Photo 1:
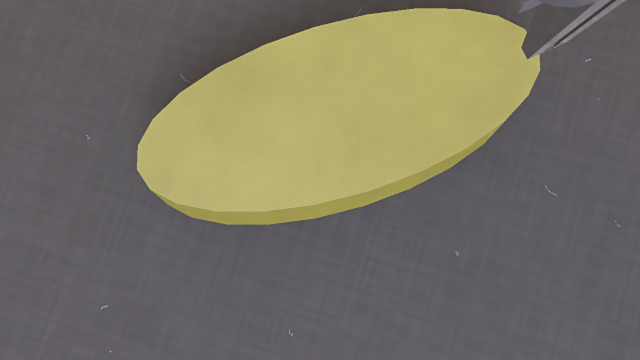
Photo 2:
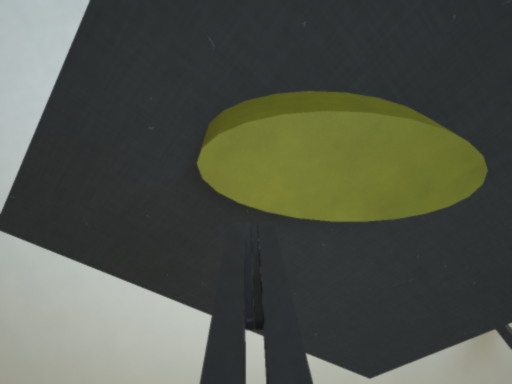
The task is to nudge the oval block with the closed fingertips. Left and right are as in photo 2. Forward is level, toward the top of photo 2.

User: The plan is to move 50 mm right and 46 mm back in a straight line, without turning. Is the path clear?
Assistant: Yes.
